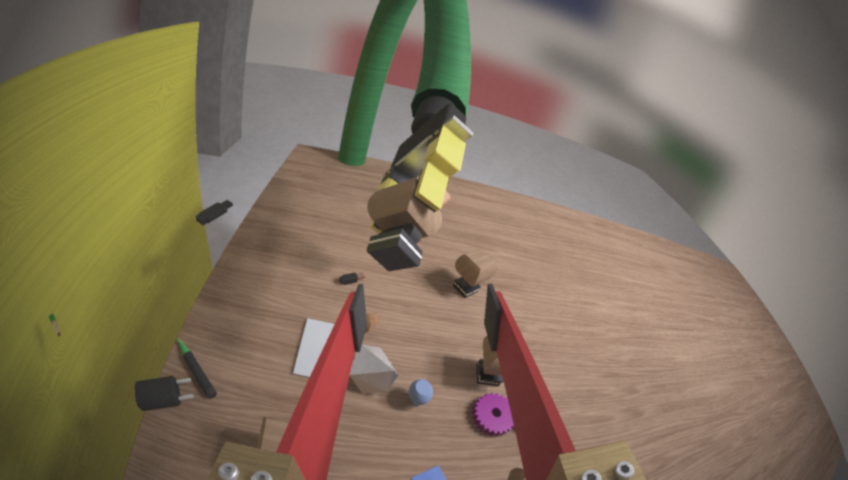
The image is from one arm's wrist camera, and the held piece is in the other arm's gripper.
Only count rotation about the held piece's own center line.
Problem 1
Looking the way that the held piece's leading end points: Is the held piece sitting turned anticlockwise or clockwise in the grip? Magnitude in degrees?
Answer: 19° anticlockwise

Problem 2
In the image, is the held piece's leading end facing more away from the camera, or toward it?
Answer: toward

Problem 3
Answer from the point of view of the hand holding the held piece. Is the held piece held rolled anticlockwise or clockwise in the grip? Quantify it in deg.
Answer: 19° anticlockwise

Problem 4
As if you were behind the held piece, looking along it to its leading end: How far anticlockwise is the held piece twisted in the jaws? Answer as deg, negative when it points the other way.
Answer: +19

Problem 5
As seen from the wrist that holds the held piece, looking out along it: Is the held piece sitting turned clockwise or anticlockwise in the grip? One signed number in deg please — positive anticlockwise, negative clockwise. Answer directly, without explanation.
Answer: +19
